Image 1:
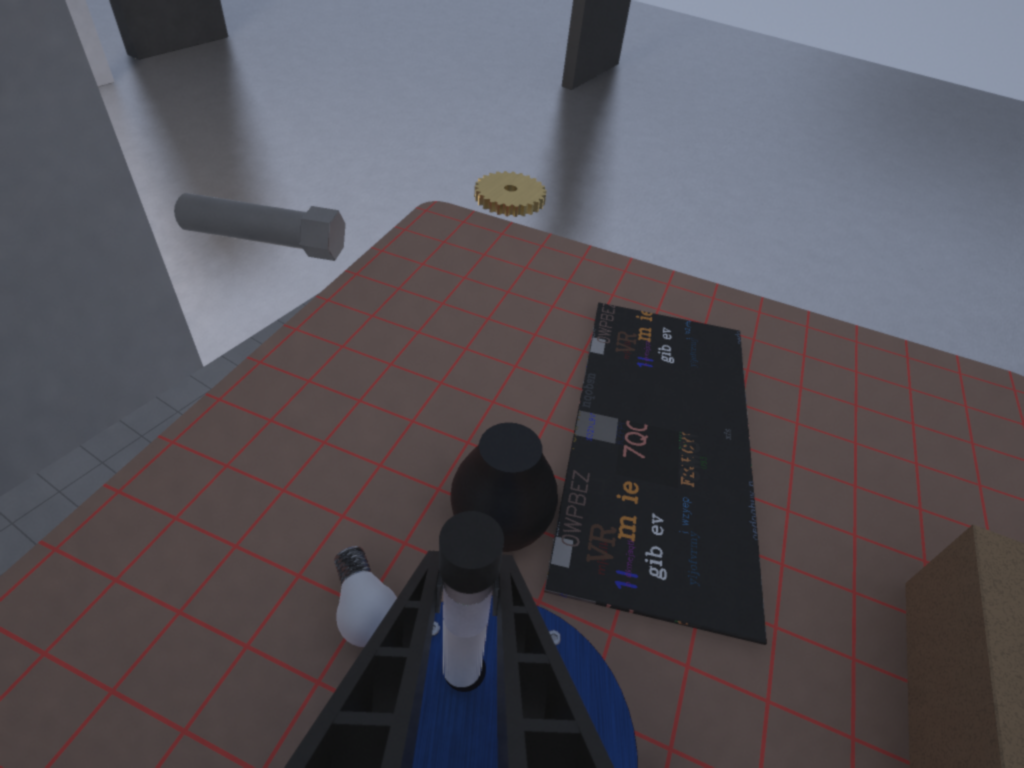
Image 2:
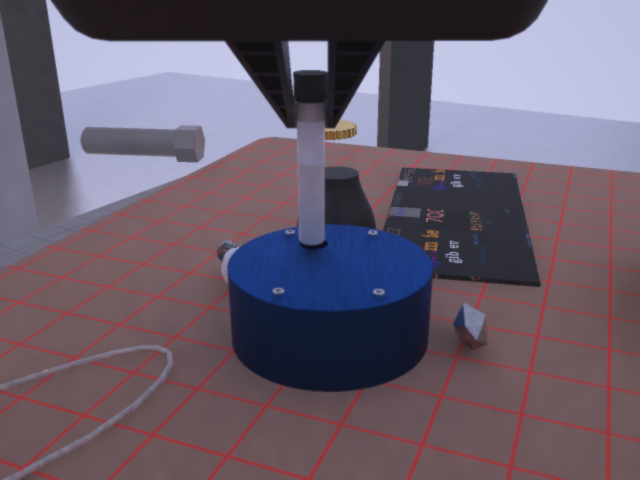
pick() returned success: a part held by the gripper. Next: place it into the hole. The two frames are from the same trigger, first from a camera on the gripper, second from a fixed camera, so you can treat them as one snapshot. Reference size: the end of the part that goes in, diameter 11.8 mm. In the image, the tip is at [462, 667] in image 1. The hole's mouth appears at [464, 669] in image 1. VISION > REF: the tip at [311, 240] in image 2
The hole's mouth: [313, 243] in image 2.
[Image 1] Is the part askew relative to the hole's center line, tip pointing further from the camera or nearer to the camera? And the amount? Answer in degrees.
0°
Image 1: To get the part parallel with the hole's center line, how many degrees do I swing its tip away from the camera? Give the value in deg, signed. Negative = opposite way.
0
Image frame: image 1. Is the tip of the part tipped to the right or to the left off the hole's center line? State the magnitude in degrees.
0°
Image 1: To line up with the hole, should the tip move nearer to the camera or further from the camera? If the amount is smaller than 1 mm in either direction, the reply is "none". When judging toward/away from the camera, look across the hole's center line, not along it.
none
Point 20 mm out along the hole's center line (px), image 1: [467, 643]
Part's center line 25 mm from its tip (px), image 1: [464, 633]
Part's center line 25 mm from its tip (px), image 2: [311, 188]
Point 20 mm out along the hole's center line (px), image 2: [313, 202]
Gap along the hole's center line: 0.0017 m
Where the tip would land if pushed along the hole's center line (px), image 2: [311, 243]
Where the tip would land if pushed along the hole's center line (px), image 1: [461, 669]
